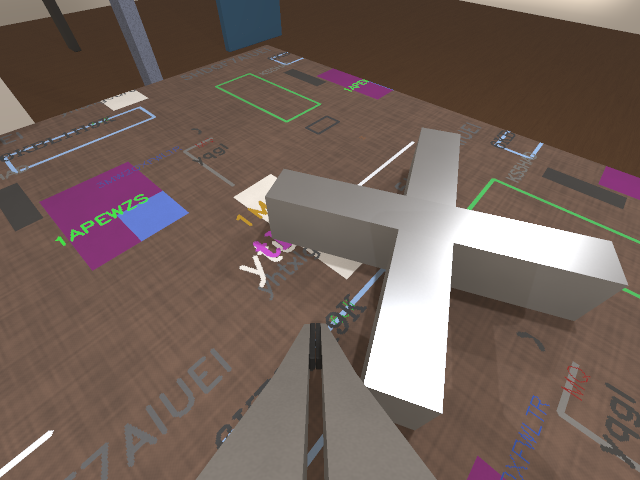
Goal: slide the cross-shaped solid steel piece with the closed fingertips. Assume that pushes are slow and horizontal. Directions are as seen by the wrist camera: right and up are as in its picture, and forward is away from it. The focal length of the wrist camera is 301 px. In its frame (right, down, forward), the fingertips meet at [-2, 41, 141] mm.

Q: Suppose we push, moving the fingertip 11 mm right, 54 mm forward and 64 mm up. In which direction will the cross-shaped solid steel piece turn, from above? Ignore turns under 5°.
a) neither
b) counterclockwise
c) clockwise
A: c
